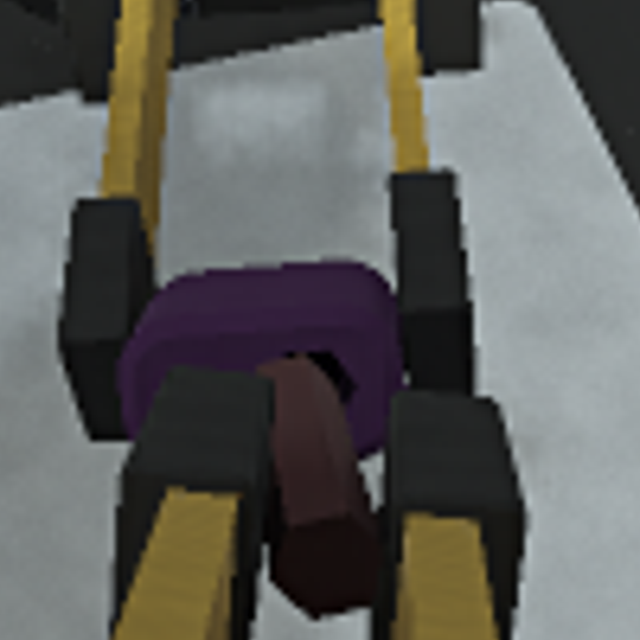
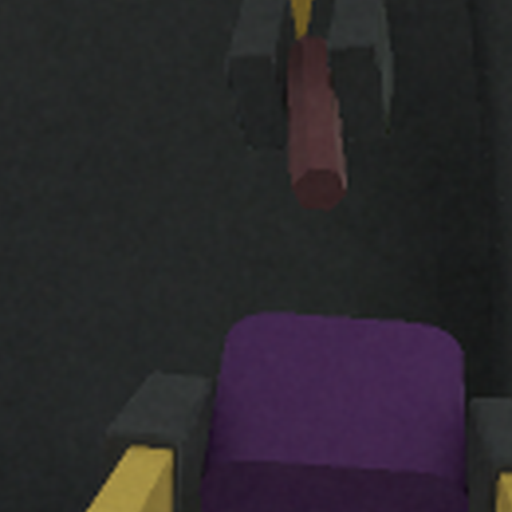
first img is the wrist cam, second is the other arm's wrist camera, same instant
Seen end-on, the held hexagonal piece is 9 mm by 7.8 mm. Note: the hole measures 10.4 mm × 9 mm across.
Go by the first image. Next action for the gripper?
Tilt the held hexagonal piece's back end 7° left, pivoting on its tip. Turn it 7° clockwise, as seen from its back end. Shift the held hexagonal piece 0.2 cm right and 0.7 cm farther from the camera. Then guide it straight in.
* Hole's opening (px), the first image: [311, 389]
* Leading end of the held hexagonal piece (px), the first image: [290, 396]
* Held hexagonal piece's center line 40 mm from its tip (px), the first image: [326, 553]
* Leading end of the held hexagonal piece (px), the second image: [319, 189]
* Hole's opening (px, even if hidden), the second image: [301, 351]
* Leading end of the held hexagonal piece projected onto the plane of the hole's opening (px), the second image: [304, 315]
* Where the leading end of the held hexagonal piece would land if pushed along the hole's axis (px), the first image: [302, 327]
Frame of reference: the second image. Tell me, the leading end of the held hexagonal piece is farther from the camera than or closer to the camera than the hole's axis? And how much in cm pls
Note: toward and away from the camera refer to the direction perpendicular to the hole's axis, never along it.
Closer, 0.7 cm
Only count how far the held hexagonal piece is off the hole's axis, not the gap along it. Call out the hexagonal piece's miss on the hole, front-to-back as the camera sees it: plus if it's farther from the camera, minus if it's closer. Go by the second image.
-7 mm
